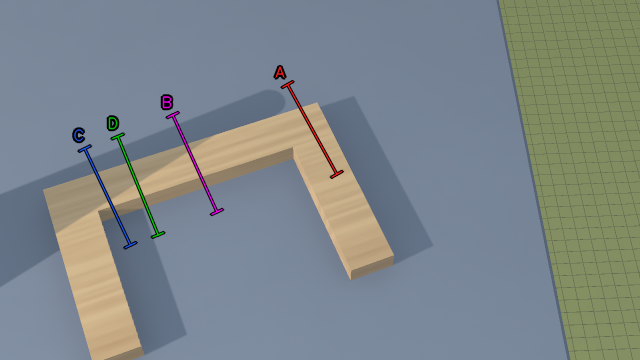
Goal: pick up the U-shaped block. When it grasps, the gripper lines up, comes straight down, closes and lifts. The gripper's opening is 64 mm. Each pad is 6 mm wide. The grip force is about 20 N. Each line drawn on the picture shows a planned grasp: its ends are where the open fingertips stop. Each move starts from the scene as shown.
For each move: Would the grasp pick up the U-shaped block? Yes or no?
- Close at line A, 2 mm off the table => No
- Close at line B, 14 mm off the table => No
